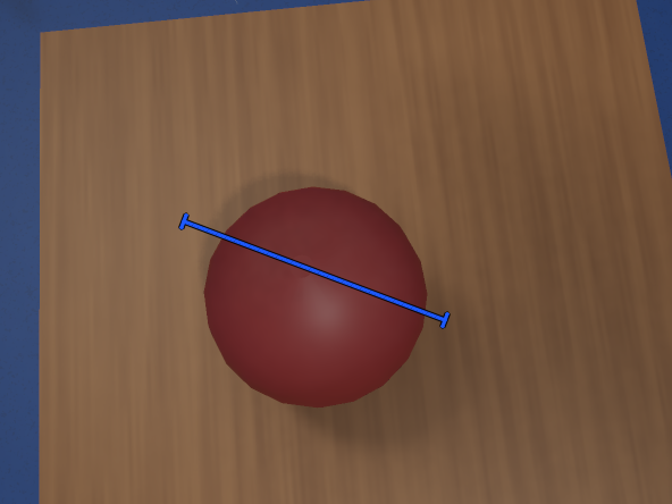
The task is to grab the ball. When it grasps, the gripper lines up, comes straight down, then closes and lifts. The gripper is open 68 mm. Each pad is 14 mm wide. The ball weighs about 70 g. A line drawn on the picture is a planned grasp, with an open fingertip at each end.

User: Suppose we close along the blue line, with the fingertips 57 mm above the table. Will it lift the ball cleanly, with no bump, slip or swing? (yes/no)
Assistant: no
